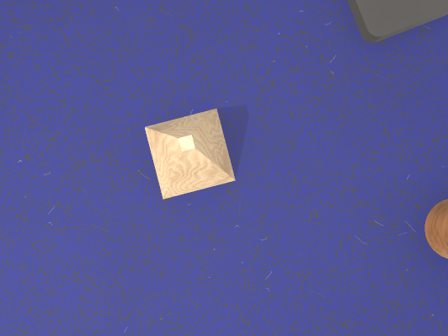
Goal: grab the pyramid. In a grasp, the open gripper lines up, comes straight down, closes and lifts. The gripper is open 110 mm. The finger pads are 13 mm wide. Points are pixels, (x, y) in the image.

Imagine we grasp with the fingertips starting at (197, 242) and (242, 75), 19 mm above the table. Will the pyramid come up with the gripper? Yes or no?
No
